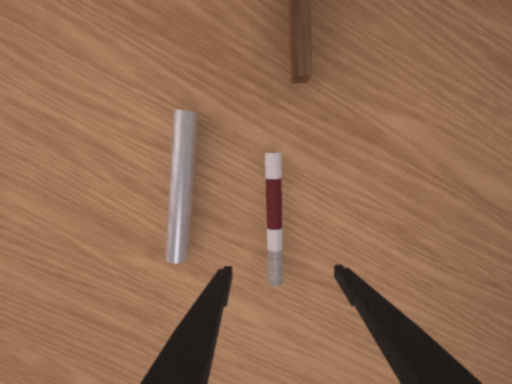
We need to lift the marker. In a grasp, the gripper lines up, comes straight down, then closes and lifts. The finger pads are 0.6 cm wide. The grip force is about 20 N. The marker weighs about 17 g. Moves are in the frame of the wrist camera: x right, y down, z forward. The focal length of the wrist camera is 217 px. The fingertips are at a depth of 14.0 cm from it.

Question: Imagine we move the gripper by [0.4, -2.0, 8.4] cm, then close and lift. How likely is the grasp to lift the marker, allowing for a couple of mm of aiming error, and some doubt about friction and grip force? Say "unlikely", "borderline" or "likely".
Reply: borderline

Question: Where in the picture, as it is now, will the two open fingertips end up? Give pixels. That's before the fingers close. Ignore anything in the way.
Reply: [245, 222] and [308, 222]

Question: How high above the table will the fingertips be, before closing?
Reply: 1.0 cm
